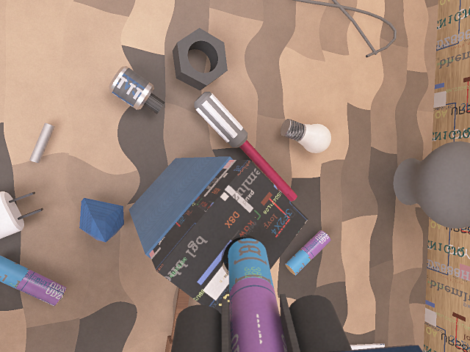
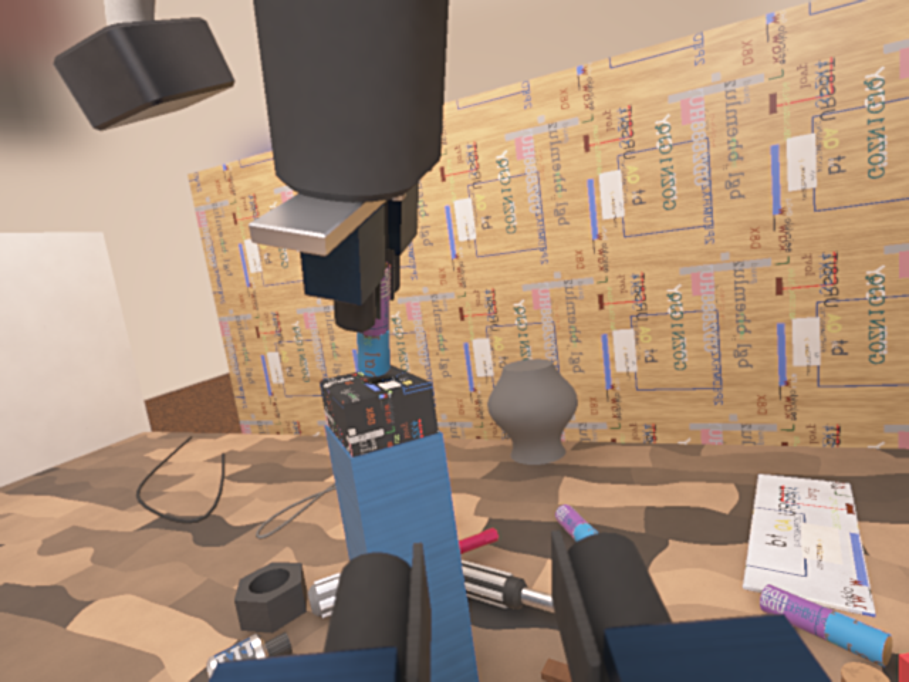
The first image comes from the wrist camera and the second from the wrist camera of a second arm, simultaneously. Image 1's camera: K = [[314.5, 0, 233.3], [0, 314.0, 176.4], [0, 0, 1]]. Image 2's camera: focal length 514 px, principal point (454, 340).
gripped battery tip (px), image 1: (247, 253)
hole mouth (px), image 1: (242, 256)
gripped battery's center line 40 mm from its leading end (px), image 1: (258, 348)
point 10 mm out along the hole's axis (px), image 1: (253, 264)
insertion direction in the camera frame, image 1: [-0.36, -0.05, 0.93]
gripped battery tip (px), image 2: (374, 367)
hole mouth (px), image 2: (382, 379)
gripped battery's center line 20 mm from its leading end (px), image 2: (373, 329)
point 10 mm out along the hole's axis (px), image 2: (378, 357)
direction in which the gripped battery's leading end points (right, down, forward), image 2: [-0.07, 0.83, 0.56]
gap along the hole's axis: 0.6 cm
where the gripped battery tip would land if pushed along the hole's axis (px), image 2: (376, 379)
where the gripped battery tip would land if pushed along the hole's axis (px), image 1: (241, 249)
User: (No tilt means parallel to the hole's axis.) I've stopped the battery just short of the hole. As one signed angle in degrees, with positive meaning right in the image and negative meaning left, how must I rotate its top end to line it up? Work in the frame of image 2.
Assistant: -6°
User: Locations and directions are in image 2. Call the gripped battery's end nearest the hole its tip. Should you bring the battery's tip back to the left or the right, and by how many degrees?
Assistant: The right, 6°
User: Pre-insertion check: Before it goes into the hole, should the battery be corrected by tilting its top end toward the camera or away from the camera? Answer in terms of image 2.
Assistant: Its top end should be tilted 26° away from the camera.
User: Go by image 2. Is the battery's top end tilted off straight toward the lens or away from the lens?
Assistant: Toward the lens, 26 degrees.
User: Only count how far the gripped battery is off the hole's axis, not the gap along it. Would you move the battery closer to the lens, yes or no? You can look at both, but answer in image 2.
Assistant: Yes
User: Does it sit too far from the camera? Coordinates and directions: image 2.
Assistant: Yes.
